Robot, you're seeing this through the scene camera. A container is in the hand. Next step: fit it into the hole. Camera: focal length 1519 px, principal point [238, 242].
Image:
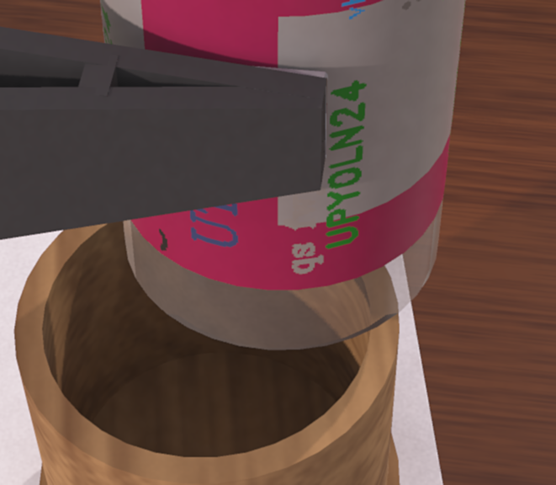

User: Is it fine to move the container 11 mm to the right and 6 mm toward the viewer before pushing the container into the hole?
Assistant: No. That move goes the wrong way. Tilt the container's back end 4.1° toward the viewer, pivoting on its leading end. Move the container 11 mm to the left and 6 mm toward the viewer. Then guide it straight in.
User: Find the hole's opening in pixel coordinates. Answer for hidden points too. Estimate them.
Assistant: [206, 316]
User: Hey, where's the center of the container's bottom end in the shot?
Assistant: [281, 240]
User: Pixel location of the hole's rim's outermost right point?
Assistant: [370, 308]
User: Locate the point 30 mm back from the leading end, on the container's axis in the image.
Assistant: [281, 68]
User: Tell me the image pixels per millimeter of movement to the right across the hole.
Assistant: 7.3
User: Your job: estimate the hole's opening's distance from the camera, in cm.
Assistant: 20.9 cm
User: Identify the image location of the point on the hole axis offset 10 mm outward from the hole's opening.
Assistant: [202, 270]
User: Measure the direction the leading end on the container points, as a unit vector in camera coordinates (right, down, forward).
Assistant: [0.02, 0.69, 0.72]
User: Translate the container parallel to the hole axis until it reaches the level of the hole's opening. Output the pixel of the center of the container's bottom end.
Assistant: [282, 276]
